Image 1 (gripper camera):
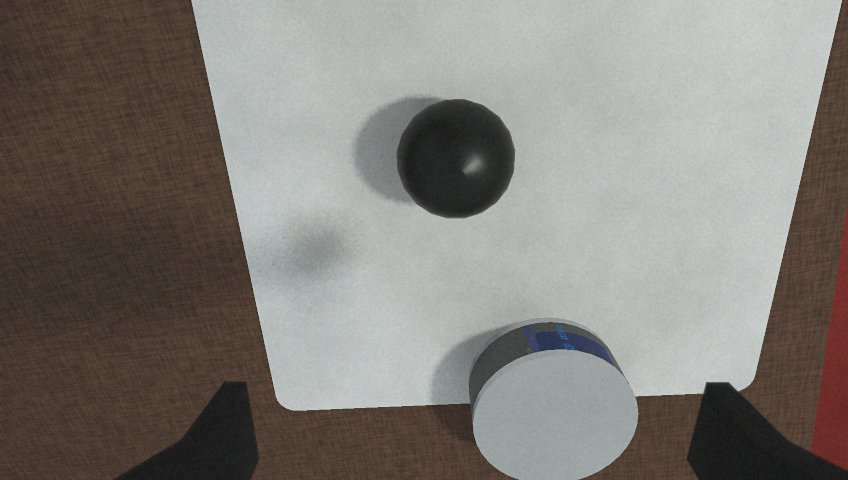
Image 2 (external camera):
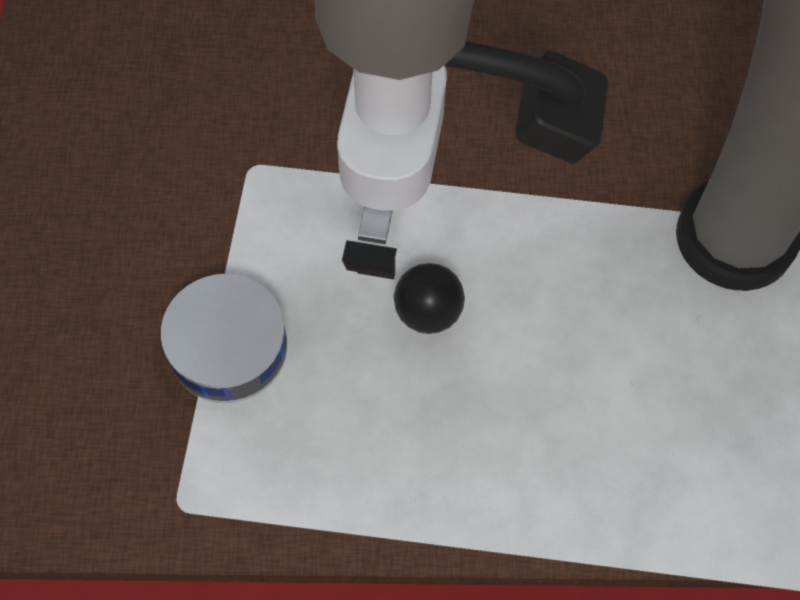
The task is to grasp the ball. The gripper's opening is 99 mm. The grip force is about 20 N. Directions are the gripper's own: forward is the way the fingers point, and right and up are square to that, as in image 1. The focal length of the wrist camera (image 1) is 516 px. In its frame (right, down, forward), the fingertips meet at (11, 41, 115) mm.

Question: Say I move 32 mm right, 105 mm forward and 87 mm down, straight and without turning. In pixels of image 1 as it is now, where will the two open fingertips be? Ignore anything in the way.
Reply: (412, 408) and (621, 408)

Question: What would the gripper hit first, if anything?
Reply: Nothing

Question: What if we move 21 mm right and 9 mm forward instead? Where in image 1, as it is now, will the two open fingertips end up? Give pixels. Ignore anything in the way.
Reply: (352, 394) and (765, 394)

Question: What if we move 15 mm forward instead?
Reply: (272, 378) and (666, 378)

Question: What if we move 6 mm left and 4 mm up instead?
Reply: (223, 408) and (671, 409)

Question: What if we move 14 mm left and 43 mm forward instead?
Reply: (251, 319) and (579, 319)

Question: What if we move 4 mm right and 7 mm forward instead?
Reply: (277, 400) and (697, 401)

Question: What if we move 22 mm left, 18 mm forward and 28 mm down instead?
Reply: (209, 453) and (565, 453)
